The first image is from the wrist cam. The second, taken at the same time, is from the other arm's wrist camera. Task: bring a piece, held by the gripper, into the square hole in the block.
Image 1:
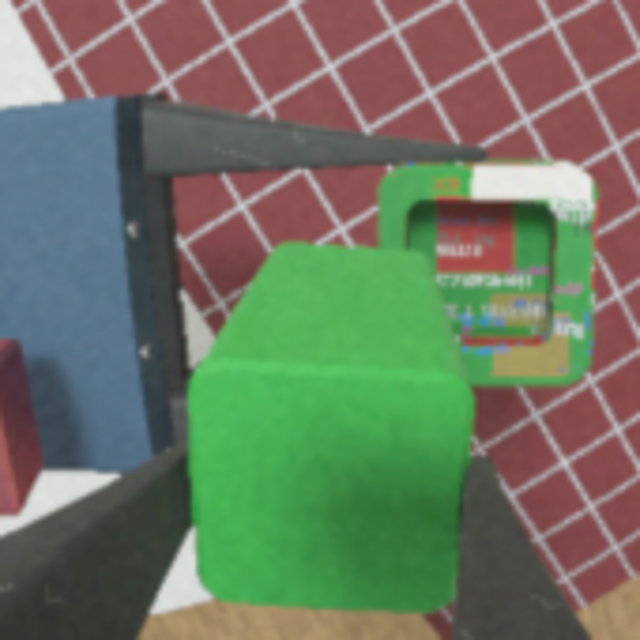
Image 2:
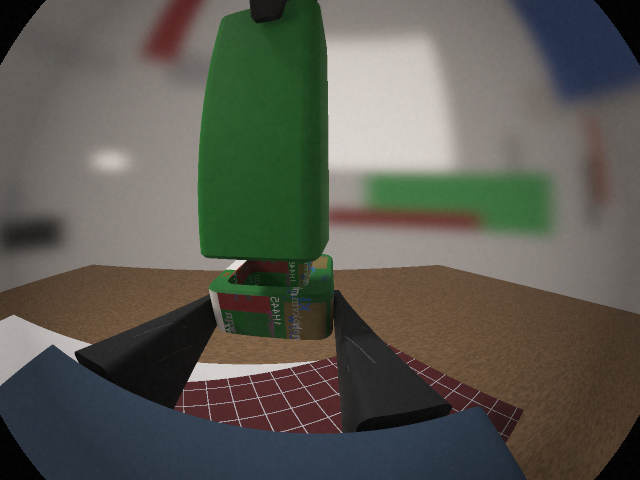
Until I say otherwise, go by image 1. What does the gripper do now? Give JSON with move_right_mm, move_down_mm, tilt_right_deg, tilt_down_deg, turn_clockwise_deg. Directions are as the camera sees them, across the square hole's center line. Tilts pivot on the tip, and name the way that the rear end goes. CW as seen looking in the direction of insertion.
{"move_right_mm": 32.4, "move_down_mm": -7.7, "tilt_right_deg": -6, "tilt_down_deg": 0, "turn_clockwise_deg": -4}
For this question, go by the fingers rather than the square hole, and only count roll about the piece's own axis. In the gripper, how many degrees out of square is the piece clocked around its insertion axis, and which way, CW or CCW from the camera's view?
4° CW
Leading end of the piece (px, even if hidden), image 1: [347, 325]
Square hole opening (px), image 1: [480, 274]
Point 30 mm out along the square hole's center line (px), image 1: [482, 302]
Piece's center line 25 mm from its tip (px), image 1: [343, 356]
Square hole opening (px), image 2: [273, 269]
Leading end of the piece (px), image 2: [271, 248]
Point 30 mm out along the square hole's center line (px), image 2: [270, 213]
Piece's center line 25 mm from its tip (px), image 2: [270, 178]
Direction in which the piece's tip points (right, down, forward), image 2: [0.00, 0.99, 0.15]
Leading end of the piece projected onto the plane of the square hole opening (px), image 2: [275, 300]
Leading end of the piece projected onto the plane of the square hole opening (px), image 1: [358, 303]
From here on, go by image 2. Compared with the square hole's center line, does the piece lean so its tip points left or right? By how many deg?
1 degree left
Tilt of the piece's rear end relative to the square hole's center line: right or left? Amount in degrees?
1 degree right
